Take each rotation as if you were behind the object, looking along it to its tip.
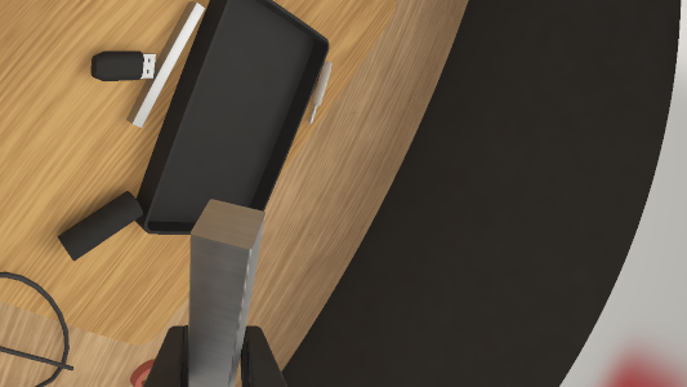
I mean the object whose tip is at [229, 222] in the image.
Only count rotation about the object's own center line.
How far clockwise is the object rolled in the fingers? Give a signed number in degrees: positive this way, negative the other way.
-19

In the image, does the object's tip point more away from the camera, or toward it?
Toward

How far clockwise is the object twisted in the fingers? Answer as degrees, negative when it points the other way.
-19
